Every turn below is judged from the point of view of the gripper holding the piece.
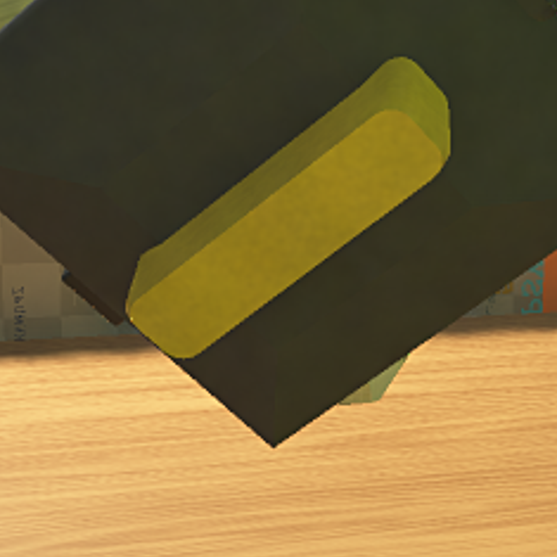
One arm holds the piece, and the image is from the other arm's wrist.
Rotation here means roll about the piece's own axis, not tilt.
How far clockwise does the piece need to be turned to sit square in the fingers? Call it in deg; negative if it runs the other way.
-31.6
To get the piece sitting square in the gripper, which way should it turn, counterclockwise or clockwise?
Counterclockwise
